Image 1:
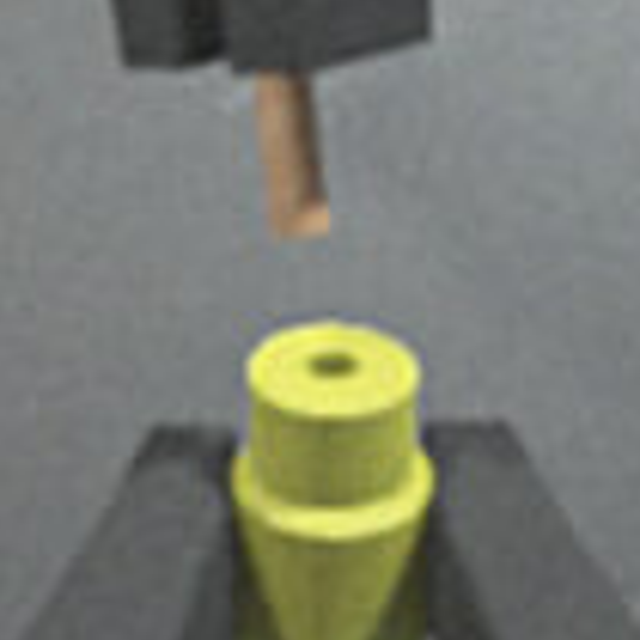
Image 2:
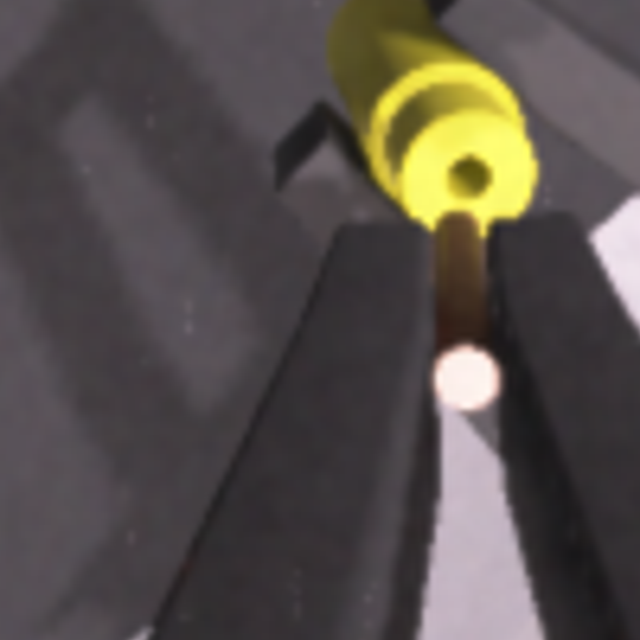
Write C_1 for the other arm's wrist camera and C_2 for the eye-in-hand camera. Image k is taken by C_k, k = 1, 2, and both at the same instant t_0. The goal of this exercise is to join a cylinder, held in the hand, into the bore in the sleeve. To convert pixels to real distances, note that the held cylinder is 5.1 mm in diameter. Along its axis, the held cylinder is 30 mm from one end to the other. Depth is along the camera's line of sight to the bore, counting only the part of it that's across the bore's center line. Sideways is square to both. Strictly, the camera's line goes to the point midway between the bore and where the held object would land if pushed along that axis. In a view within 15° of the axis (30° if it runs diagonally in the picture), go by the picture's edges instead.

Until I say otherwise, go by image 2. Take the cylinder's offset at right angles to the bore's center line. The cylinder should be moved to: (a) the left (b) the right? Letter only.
b

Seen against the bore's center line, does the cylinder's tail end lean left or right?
Left

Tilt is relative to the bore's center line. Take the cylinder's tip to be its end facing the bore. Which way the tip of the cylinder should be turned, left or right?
It should be turned to the left.

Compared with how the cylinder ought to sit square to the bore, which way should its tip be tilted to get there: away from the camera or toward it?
Toward it

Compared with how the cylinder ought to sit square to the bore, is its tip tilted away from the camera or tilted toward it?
Away from the camera
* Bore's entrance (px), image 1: (332, 365)
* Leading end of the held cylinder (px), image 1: (300, 230)
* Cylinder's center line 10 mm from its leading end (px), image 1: (287, 115)
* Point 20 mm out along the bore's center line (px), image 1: (333, 149)
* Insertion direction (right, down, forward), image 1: [0.00, 0.97, 0.25]
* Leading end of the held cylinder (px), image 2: (458, 232)
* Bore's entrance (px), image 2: (468, 178)
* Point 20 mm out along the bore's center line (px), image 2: (519, 266)
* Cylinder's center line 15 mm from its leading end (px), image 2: (461, 299)
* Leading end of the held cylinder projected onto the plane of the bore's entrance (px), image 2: (432, 183)
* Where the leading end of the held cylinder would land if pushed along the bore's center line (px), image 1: (300, 350)

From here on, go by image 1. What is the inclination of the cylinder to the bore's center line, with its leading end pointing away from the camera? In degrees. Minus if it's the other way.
-11
